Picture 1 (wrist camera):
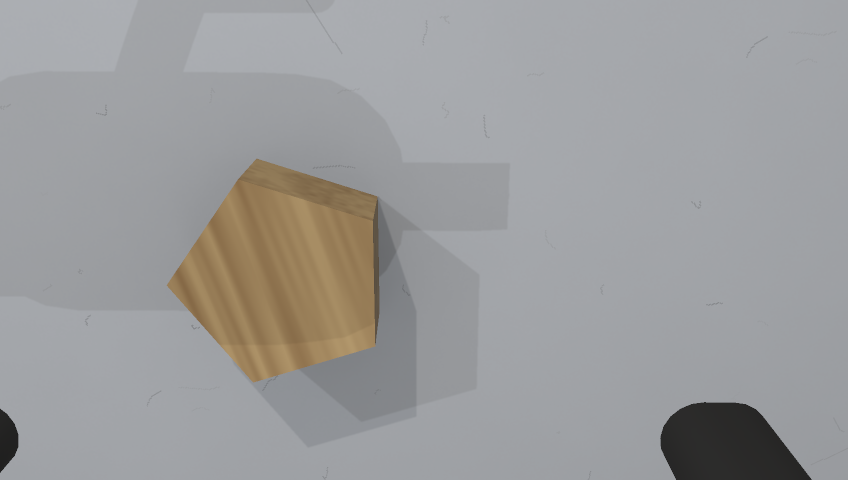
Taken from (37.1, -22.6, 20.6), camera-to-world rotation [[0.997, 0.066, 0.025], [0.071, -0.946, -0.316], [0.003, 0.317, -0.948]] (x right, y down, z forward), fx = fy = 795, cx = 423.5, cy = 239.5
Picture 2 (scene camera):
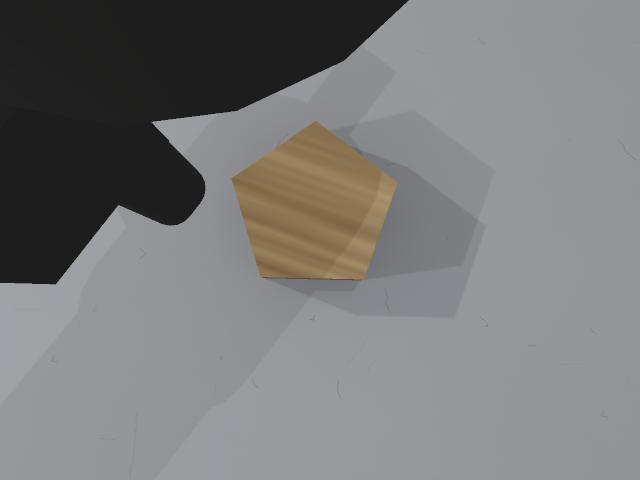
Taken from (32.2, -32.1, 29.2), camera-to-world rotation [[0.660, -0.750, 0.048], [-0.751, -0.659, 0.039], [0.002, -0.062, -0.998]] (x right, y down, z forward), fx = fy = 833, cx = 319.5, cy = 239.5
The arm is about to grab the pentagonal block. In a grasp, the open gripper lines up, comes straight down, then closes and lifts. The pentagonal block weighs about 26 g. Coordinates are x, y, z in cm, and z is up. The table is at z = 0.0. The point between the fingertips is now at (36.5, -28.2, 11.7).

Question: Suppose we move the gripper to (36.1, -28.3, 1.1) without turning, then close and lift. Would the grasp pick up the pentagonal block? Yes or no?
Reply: No

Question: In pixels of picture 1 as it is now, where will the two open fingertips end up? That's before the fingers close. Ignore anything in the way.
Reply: (206, 204) and (524, 205)
